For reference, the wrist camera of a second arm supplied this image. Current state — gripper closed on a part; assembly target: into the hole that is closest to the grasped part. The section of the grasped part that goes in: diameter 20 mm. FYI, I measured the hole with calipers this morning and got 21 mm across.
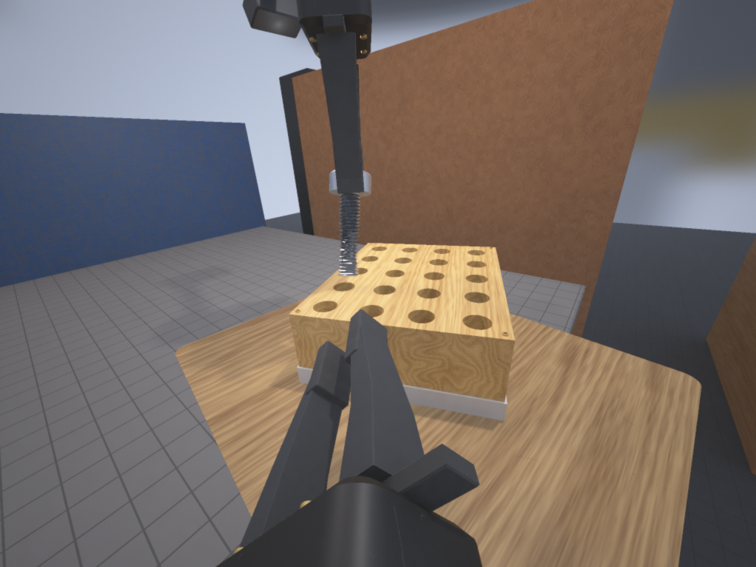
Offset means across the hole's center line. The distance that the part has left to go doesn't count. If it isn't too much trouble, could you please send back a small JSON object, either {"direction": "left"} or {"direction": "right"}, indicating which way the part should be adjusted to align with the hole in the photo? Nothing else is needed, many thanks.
{"direction": "left"}
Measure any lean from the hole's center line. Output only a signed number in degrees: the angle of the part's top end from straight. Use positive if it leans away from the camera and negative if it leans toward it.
16
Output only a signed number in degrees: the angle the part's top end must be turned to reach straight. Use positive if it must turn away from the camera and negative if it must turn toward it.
-16
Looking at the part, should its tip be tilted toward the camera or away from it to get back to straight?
away
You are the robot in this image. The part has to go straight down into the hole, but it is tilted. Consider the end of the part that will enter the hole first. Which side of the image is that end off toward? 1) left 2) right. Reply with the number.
1
